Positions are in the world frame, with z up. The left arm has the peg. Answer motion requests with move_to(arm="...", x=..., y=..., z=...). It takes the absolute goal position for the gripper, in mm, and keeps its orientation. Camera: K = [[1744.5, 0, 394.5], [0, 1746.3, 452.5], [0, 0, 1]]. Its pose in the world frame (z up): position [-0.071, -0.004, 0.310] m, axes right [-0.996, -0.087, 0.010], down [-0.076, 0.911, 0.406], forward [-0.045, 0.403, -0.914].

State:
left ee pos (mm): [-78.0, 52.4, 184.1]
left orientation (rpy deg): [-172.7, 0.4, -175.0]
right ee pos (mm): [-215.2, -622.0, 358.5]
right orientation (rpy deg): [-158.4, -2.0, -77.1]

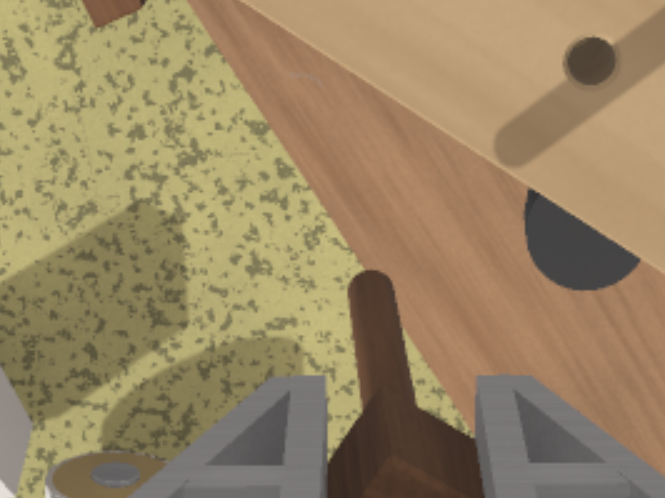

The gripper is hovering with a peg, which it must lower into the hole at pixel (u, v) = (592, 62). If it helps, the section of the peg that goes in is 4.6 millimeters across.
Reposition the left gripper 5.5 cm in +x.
move_to(arm="left", x=-23.0, y=52.4, z=184.1)

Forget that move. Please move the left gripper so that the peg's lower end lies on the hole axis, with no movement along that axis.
move_to(arm="left", x=-98.1, y=30.7, z=184.1)
